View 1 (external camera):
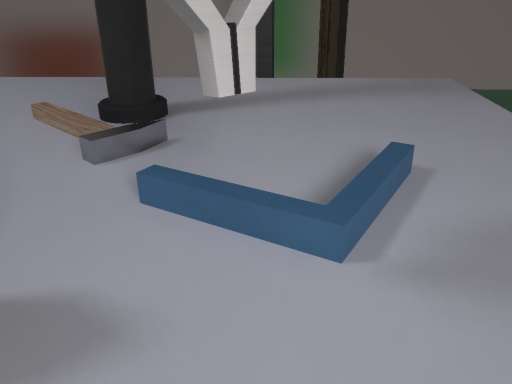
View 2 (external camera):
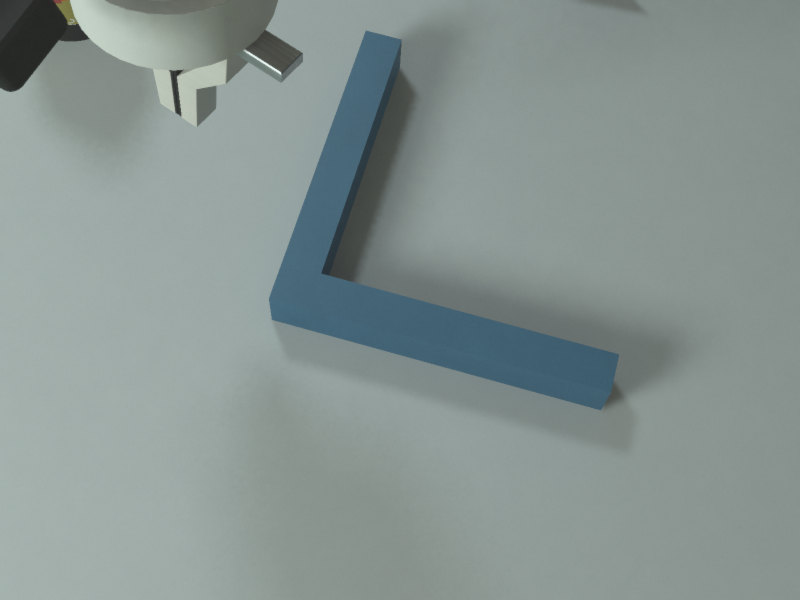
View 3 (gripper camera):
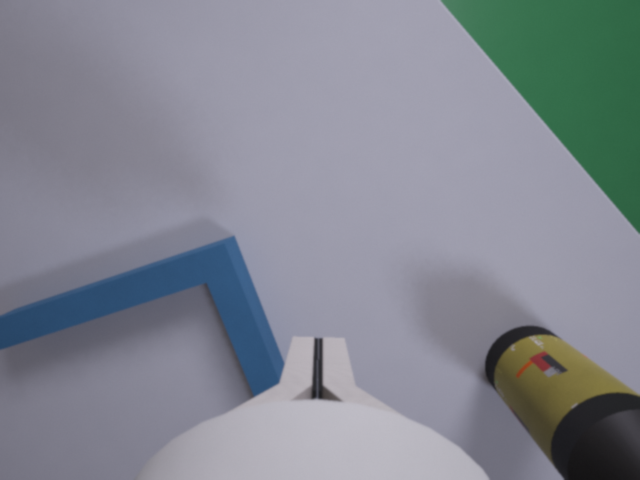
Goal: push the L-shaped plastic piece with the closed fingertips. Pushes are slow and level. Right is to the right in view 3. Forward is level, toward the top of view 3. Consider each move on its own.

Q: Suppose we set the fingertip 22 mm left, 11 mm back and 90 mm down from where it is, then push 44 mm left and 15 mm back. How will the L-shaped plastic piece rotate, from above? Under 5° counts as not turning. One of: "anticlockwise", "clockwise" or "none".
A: none

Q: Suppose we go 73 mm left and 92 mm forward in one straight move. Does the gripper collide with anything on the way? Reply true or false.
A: false

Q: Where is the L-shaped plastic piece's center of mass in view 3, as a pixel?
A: [187, 327]

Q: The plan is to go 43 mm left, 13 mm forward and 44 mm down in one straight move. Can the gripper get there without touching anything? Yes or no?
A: Yes

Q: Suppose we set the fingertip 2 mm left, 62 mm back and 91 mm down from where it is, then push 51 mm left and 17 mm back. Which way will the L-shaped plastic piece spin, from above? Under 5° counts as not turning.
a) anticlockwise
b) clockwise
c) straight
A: b

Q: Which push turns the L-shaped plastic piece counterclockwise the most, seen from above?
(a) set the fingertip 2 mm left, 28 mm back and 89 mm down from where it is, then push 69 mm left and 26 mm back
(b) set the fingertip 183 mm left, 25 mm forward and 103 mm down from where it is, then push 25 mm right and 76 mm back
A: (b)

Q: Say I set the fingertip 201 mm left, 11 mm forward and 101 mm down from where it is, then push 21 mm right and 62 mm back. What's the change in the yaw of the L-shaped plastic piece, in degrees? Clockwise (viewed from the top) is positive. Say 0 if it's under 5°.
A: -20

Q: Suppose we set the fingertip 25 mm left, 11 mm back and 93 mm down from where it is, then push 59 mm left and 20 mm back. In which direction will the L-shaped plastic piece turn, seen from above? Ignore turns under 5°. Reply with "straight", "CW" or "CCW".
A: straight

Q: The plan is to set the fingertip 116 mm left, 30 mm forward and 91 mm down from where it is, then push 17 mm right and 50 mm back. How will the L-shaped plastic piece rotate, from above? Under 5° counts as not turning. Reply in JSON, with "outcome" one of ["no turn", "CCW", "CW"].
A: {"outcome": "no turn"}

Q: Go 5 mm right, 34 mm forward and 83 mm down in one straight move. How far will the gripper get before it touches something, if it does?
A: All the way
